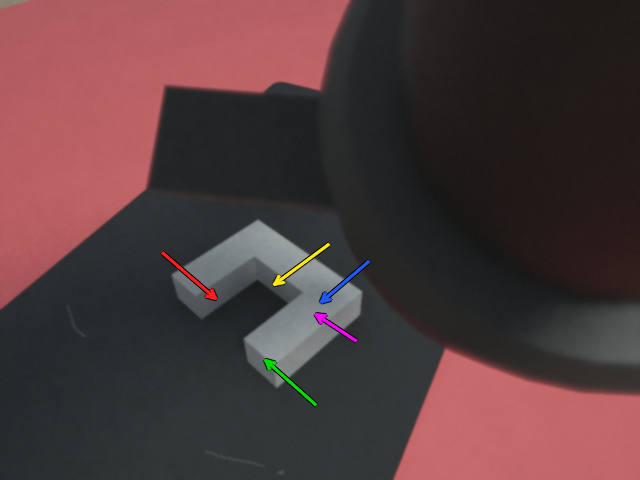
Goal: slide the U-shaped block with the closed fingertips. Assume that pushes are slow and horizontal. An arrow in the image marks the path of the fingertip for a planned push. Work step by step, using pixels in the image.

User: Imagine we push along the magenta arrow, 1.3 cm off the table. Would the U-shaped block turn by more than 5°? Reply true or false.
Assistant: Center of mass: (272, 290)
Path: (355, 340) to (316, 314)
Looking along the push, its line passes 0.1 cm right of the center of mass.
That leaves almost no lever to turn it.
Answer: false
